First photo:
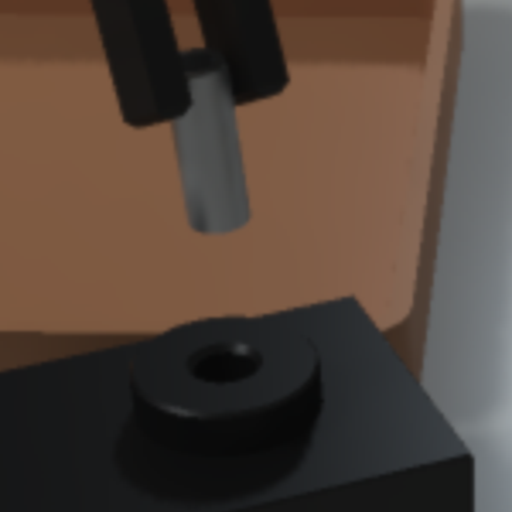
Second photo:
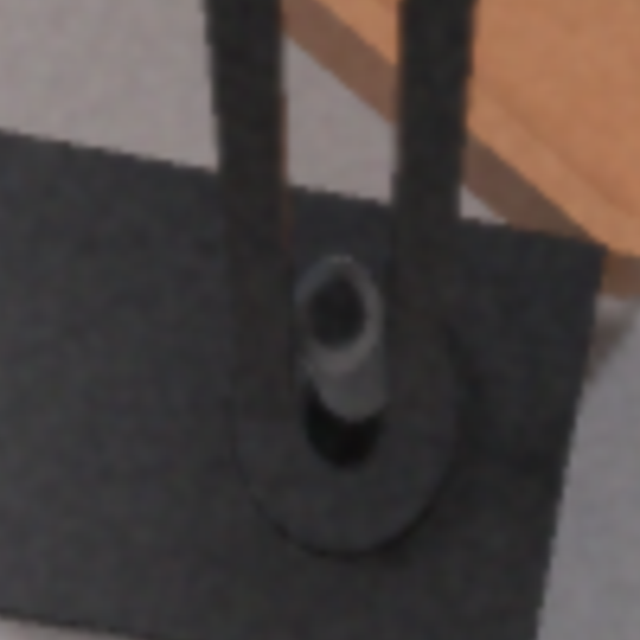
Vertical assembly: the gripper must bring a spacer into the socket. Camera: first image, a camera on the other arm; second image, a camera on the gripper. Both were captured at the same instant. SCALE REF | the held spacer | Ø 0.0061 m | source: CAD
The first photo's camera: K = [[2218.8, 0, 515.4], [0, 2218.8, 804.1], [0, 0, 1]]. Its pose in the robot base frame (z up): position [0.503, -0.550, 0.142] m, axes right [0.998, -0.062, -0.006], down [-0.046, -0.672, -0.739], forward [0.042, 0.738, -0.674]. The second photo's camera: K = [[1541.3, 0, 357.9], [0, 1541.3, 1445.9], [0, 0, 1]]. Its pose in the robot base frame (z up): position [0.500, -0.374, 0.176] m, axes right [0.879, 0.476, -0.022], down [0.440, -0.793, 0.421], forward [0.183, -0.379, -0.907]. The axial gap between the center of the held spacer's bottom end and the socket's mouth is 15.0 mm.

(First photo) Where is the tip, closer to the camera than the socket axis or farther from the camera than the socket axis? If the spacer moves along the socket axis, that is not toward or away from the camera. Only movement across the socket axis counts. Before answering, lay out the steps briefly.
Tip at (219, 218), socket at (224, 362)
Gap along the axis ≈ 15.0 mm
Pushed straight in, it lands at (233, 355)
Its miss has a component of 6.7 px farther from the camera
Scale that way ≈ 5.21 px/mm
Offset = 6.7 / 5.21 = 1.3 mm
=> Farther
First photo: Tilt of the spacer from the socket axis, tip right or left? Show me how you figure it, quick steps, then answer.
Tip at (219, 218)
10 mm back along its center line: (203, 120)
If it were straight, that would be at (208, 119)
The difference has a component of 5.7 px left
At about 10.85 px/mm, that's 5.7 / 10.85 = 0.5 mm
Its top leans asin(0.5 / 10) = 3° that way, so its tip points right
=> Right
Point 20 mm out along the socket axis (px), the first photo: (204, 176)
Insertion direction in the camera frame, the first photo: [0.01, 0.74, 0.67]
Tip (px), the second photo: (355, 369)
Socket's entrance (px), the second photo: (343, 419)
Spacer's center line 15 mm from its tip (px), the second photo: (337, 318)
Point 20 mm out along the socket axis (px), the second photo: (334, 367)
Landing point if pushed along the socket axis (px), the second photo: (360, 408)
